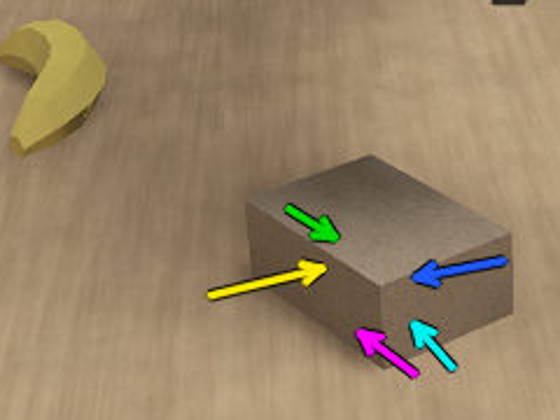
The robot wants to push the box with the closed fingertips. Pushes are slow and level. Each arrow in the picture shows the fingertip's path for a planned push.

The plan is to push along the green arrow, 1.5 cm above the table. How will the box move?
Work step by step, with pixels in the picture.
The push goes from (288, 208) to (334, 237).
In the picture, it goes mostly right.
The center of mass is at (377, 255). Projected to the push's height, it's at (378, 265).
The push's line passes through the center of mass.
Pushing right, through the center of mass, slides it with almost no turn.
Answer: It slides along with almost no turn.
